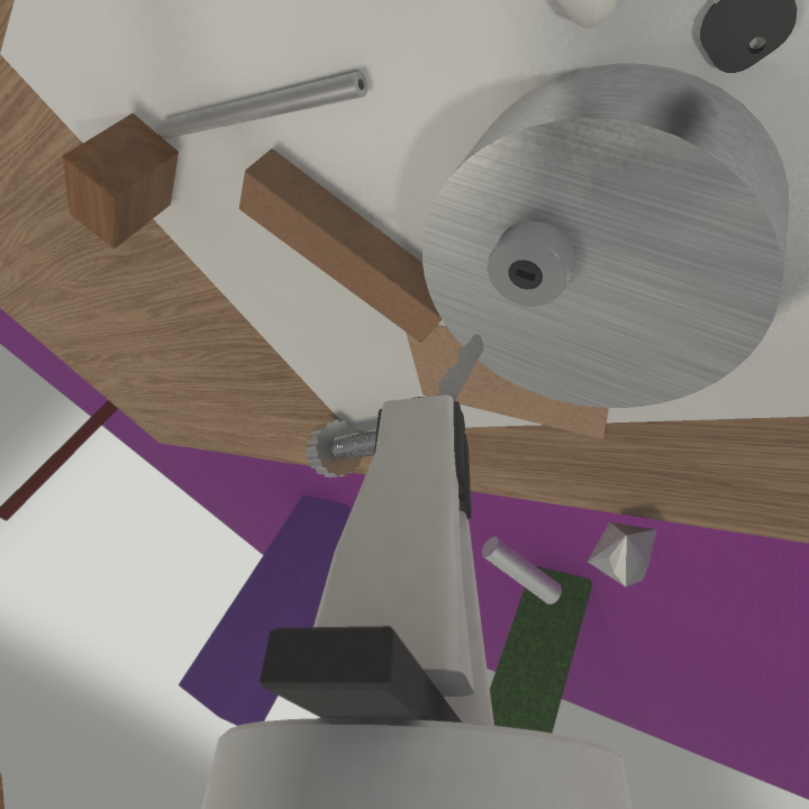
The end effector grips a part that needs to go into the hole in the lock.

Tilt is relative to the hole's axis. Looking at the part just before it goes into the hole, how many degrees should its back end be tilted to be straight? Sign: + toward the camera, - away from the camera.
-3°
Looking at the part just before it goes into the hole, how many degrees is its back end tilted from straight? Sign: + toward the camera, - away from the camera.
+3°
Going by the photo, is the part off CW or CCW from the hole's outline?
It's off 15° CCW.
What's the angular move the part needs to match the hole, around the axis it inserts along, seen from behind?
15 degrees clockwise
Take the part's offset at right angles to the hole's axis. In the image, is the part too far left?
Yes
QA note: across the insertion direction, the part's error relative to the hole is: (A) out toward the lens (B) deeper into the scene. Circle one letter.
A
